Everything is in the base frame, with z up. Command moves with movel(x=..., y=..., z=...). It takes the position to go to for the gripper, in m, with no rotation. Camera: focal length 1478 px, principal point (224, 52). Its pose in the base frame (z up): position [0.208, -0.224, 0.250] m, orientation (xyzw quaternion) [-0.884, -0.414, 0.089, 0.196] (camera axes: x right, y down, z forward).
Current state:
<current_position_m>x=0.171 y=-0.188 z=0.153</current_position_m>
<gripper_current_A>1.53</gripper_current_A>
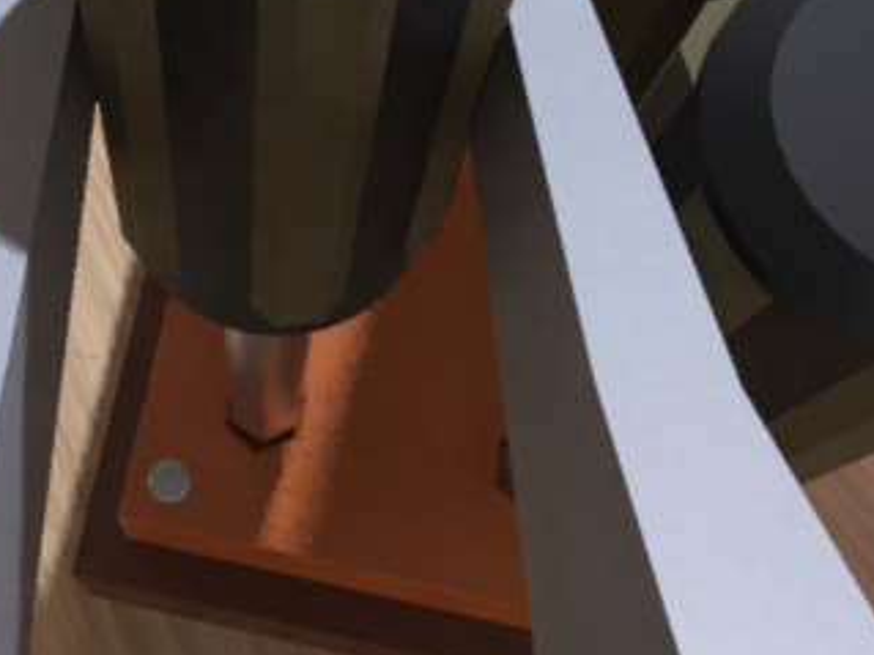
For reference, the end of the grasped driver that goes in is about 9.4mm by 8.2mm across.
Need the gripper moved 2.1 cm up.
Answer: movel(x=0.171, y=-0.188, z=0.174)
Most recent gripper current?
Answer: 1.53 A
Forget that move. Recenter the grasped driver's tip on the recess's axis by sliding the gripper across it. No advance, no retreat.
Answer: movel(x=0.171, y=-0.188, z=0.153)
